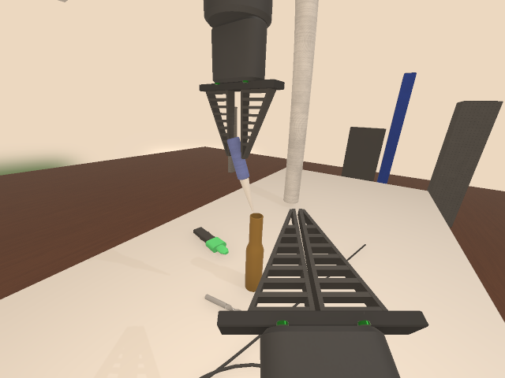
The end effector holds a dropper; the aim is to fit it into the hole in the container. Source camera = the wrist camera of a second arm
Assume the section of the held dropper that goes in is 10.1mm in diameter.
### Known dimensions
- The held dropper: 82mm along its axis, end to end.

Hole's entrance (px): [256, 215]
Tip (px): [252, 211]
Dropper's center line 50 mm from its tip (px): [241, 168]
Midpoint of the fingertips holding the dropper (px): [237, 157]
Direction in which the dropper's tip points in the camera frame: [0.24, 0.92, 0.31]
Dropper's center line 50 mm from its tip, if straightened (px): [254, 167]
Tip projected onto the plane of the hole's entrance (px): [252, 231]
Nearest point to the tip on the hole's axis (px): [257, 197]
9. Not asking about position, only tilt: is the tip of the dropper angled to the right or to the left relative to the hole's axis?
Right
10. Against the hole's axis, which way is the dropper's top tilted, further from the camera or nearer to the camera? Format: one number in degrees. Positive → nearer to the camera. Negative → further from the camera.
-1
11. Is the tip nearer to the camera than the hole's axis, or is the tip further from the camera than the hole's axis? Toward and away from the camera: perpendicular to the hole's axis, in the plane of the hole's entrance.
Nearer
